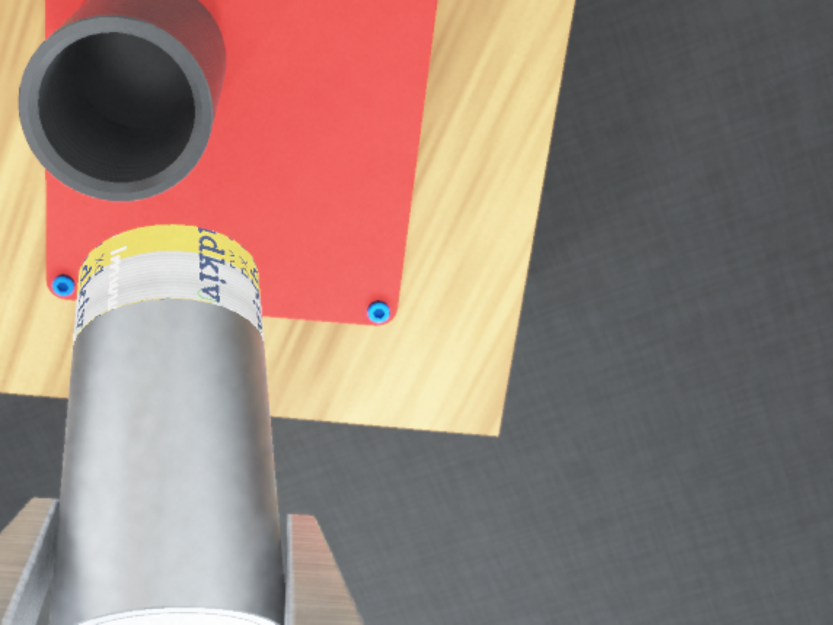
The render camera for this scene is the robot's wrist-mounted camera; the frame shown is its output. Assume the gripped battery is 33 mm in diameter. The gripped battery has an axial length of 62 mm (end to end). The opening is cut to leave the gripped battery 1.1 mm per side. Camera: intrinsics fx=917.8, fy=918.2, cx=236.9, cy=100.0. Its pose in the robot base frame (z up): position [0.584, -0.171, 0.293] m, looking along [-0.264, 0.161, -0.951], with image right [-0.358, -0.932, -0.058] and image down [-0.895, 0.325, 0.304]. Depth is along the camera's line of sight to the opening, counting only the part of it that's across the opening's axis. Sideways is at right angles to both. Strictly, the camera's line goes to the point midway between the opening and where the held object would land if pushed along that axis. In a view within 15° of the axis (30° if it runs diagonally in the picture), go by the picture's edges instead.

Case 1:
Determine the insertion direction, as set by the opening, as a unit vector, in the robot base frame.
[0.00, 0.00, -1.00]

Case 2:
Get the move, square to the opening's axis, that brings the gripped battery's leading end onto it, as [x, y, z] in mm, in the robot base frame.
[23.9, 8.6, 0.0]

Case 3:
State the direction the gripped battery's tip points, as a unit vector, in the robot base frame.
[0.45, -0.06, -0.89]

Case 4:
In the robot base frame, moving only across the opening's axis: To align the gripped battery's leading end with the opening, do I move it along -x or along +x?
+x

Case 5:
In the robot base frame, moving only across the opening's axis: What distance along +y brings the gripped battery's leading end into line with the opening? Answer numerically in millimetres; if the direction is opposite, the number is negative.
8.6

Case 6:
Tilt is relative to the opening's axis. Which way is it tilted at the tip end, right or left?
left

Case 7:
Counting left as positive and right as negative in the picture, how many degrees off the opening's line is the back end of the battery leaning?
-15°

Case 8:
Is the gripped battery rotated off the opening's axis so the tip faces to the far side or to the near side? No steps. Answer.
Near side

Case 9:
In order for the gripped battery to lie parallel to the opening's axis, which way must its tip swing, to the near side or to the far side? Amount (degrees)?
23° to the far side

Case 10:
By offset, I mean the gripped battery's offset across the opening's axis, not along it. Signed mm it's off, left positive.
-22.6 mm

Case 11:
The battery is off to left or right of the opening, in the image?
Right

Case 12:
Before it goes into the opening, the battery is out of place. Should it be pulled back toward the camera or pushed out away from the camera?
Pulled back

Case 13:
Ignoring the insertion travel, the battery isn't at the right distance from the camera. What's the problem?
It's too far from the camera.
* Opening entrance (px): [114, 112]
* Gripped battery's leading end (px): [169, 278]
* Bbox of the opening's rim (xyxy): [36, 34, 193, 185]
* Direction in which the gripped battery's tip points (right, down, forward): [-0.05, -0.69, 0.72]
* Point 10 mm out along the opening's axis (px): [105, 127]
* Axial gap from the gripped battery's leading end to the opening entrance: 38.9 mm
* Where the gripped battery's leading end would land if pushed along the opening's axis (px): [191, 194]
